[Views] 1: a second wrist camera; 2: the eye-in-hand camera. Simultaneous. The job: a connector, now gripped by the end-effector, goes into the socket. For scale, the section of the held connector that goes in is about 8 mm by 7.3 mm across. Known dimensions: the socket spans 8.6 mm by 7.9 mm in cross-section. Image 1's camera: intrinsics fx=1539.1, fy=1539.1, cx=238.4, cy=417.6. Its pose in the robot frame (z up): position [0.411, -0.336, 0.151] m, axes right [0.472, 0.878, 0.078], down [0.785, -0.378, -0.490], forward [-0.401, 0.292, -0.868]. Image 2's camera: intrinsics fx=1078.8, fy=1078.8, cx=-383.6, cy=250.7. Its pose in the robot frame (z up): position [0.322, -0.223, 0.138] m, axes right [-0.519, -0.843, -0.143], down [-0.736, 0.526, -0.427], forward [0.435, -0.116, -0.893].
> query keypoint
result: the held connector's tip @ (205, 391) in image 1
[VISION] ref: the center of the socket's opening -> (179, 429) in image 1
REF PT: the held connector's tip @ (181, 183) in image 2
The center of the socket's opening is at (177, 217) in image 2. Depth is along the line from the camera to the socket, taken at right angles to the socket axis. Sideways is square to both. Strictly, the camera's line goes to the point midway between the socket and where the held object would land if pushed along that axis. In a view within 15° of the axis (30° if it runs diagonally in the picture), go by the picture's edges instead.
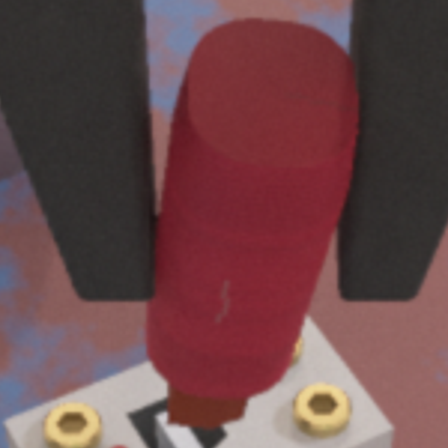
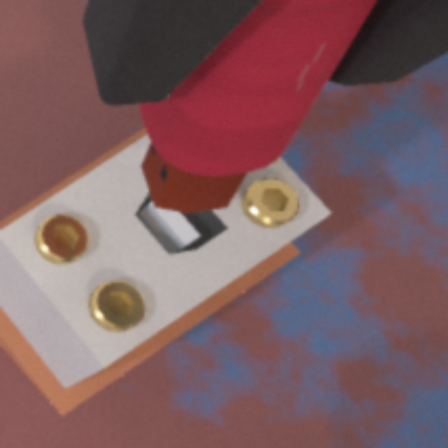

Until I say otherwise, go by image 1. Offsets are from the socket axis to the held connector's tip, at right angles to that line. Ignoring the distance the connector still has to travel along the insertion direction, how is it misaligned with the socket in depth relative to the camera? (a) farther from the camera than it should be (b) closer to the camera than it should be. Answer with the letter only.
b

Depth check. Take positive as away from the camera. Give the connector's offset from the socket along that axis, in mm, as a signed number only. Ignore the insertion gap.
-1.6

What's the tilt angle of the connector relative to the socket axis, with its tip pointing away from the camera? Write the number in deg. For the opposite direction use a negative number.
12.4

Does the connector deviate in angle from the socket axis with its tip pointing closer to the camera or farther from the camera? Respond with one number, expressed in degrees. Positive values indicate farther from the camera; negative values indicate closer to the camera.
12.4

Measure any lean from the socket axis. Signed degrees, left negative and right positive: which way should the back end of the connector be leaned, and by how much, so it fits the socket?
-6.3°

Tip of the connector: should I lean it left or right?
Right.

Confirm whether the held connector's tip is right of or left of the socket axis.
Right

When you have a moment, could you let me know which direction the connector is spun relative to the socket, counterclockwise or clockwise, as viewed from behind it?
Clockwise

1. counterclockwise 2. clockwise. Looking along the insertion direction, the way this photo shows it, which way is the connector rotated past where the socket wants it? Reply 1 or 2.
2
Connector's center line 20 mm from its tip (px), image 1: (229, 285)
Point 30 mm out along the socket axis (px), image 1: (168, 215)
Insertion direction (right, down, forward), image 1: [0.00, 0.61, 0.79]
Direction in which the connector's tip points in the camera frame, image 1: [-0.12, 0.43, 0.90]
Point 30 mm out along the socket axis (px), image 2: (319, 110)
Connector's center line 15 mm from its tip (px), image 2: (219, 104)
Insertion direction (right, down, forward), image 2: [0.06, 0.30, 0.95]
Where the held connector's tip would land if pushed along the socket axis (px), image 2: (151, 207)
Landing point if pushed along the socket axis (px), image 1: (206, 441)

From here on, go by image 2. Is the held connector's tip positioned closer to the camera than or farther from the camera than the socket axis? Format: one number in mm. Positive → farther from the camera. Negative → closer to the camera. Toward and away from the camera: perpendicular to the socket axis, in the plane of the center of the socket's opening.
-1.5
